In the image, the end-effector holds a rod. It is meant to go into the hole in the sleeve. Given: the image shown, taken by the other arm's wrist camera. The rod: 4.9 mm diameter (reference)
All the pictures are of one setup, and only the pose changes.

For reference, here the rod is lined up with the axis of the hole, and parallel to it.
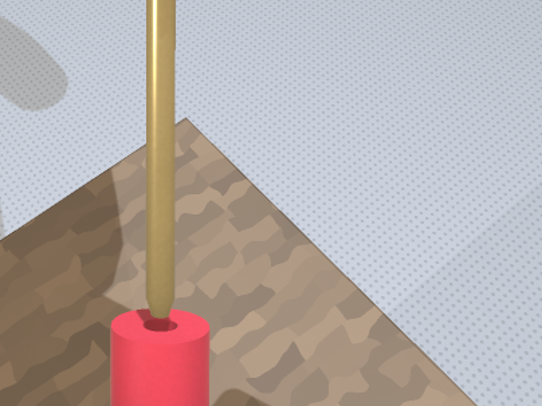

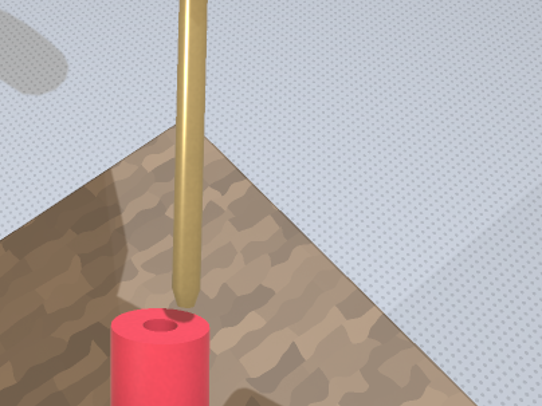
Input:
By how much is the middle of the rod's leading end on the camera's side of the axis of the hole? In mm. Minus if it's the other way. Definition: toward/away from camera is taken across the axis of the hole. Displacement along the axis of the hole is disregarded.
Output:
-1.3
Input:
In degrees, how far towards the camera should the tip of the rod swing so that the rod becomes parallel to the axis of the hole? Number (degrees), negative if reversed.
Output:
-4.0
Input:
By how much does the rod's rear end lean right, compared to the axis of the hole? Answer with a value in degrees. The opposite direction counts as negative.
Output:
+1.3
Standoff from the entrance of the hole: 3.0 mm

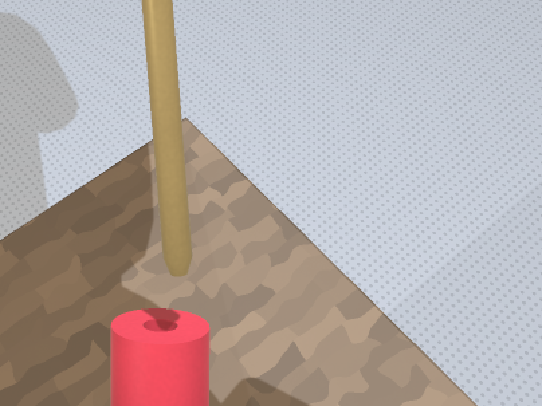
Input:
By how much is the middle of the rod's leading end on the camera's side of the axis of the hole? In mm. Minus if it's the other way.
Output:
+1.9
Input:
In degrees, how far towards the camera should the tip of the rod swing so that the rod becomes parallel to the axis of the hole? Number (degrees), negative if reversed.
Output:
+7.1
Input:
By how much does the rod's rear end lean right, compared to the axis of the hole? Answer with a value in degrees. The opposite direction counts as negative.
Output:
-4.6
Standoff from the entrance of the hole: 9.5 mm

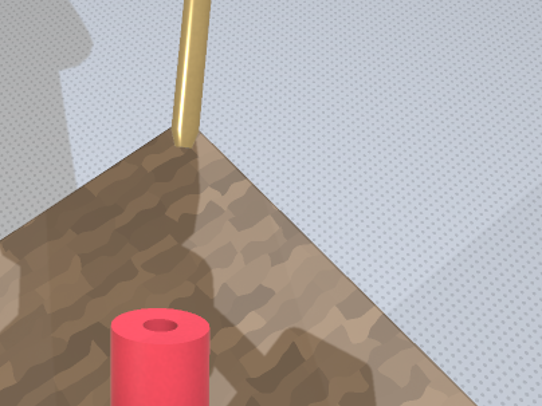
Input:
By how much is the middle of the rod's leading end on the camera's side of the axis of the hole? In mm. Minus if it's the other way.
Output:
-6.1
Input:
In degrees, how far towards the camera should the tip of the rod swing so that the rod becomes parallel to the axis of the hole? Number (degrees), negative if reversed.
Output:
-10.2
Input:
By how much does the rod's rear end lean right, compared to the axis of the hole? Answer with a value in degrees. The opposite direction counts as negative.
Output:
+5.5
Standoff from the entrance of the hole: 29.0 mm

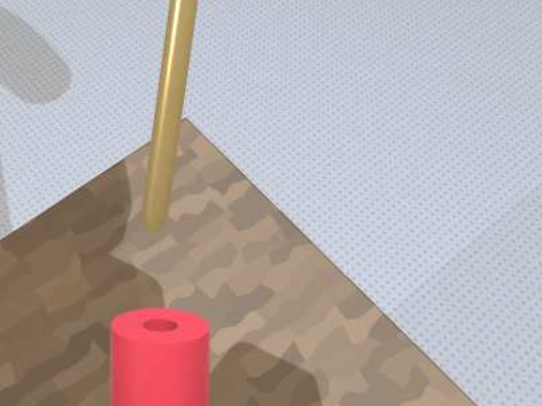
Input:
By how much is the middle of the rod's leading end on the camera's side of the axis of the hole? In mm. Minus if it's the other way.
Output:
-9.8
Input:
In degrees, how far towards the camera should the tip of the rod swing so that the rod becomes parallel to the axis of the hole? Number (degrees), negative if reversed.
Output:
+1.8
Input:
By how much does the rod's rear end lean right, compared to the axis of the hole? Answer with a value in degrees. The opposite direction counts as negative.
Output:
+7.6
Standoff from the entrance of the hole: 13.7 mm
